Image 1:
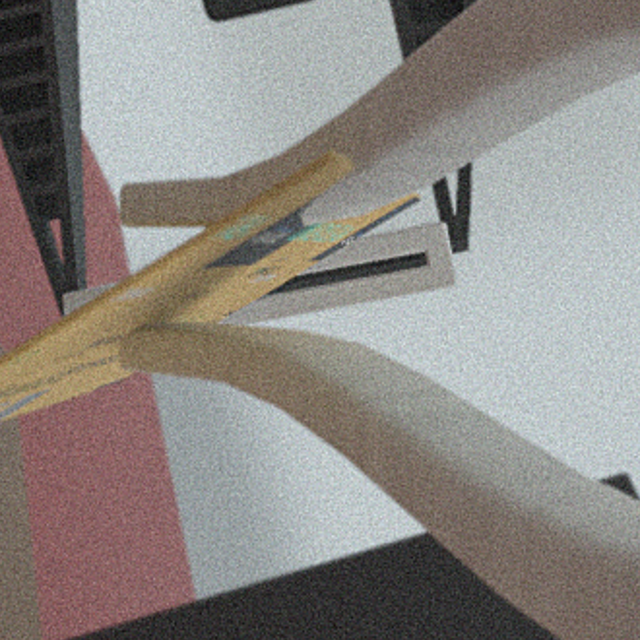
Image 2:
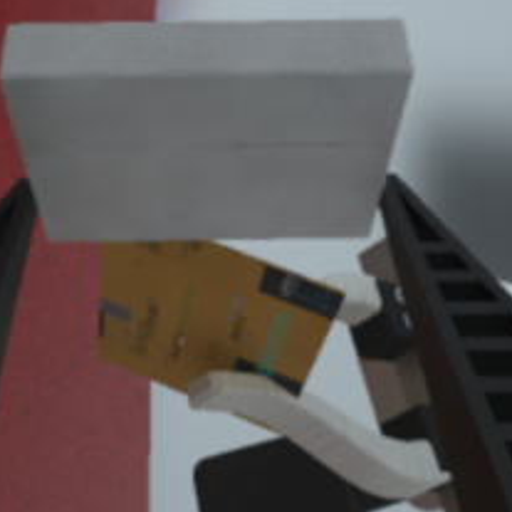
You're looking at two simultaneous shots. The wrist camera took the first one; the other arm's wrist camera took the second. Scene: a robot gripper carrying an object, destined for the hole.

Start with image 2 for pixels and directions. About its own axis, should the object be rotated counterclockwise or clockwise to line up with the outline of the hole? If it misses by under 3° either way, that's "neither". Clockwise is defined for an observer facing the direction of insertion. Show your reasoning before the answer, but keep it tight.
Across its tip, its midline runs from (110,202) to (340,291)
Matched to the hole, that would run from (100,240) to (342,250)
So it's rolled about 20° counterclockwise
Answer: clockwise
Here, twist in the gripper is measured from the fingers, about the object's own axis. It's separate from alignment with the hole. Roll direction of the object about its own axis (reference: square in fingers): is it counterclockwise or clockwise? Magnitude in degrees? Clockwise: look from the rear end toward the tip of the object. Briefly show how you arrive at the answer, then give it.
Across its tip, its midline runs from (110,202) to (340,291)
Square in the fingers, that would run from (100,263) to (337,228)
So it's rolled about 31° counterclockwise
Answer: counterclockwise, 31°
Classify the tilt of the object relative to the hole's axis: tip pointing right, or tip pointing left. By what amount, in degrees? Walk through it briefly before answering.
Tip at (222,245)
50 mm back along its center line: (200,341)
If it were straight, that would be at (221,333)
The difference has a component of 21.3 px left
At about 4.01 px/mm, that's 21.3 / 4.01 = 5.3 mm
Its rear end leans asin(5.3 / 50) = 6° that way, so its tip points right
Answer: right, 6°
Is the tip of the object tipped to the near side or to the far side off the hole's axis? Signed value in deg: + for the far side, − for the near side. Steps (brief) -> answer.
Tip at (222,245)
50 mm back along its center line: (200,341)
If it were straight, that would be at (221,333)
The difference has a component of 8.8 px to the near side
At about 4.17 px/mm, that's 8.8 / 4.17 = 2.1 mm
Its rear end leans asin(2.1 / 50) = 2° that way, so its tip points to the far side
Answer: 2
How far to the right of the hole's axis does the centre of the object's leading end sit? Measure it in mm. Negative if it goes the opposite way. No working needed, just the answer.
2.9
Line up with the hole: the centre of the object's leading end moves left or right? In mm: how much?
left, 2.9 mm
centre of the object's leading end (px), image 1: (264,291)
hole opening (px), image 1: (253,290)
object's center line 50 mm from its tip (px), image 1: (173,306)
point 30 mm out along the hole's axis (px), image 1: (232,302)
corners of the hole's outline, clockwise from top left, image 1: (89,314), (424,251), (426,266), (91,328)
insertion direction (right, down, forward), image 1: [0.17, -0.02, 0.99]
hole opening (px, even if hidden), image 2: (207,215)
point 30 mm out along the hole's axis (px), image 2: (208,278)
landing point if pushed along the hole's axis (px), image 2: (222,216)
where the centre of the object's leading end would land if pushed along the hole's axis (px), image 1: (271,286)
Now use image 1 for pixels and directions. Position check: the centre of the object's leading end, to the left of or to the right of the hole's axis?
right
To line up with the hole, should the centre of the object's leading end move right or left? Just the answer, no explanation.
left
